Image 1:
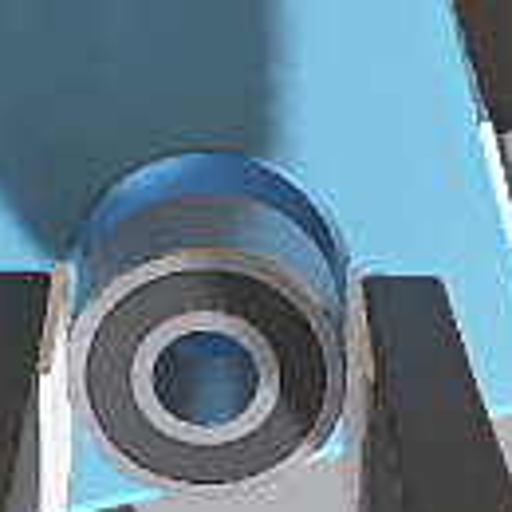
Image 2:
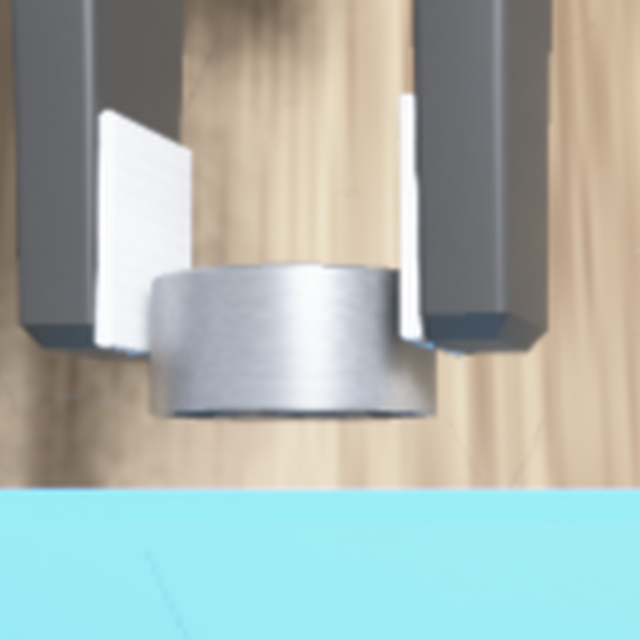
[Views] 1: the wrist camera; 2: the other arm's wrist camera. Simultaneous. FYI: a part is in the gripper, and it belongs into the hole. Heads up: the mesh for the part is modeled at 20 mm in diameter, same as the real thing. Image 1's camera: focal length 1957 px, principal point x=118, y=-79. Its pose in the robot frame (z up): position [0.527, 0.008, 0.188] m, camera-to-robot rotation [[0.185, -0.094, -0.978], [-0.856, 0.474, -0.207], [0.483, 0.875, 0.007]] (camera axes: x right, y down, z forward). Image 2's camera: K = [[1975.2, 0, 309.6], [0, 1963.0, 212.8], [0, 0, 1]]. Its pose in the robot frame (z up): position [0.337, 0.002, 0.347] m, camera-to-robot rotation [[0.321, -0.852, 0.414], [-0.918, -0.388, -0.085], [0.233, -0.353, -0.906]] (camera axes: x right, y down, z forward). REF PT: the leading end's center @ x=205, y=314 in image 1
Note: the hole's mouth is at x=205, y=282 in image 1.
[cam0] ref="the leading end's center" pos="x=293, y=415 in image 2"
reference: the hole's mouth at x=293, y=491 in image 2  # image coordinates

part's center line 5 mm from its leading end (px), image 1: x=205, y=347
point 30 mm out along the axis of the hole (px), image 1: x=204, y=500
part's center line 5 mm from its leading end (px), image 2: x=293, y=343
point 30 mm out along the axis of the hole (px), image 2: x=294, y=68
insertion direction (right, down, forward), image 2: [0.00, 0.99, -0.15]
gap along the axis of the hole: 5.2 mm
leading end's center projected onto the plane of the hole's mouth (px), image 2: x=293, y=491
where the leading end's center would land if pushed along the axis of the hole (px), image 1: x=205, y=282
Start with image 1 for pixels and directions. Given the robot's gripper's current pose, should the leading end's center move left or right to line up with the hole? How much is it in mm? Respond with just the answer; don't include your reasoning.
0.0 mm
